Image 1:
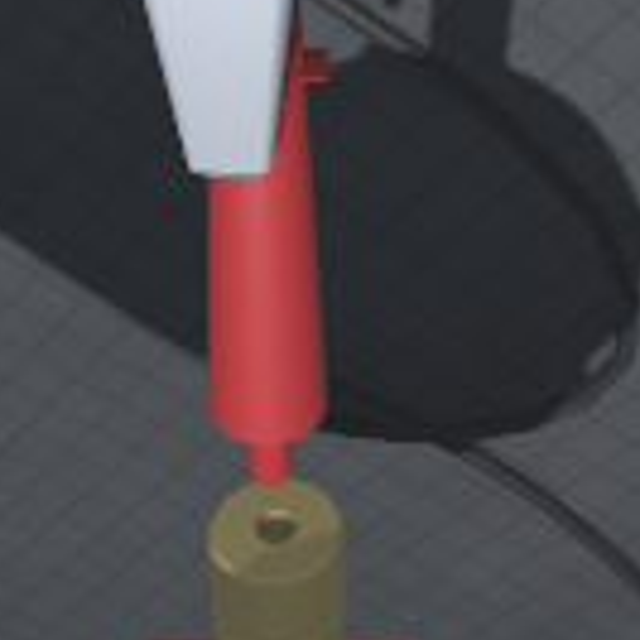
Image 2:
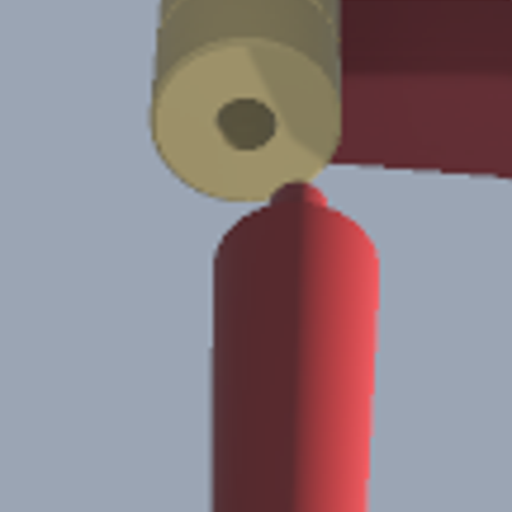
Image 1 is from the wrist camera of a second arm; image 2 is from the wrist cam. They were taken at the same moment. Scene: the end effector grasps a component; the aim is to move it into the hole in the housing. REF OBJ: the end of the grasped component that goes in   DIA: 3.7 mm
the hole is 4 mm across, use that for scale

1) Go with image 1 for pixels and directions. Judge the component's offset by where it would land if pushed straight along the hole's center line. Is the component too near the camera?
Yes

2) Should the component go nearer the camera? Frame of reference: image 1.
No
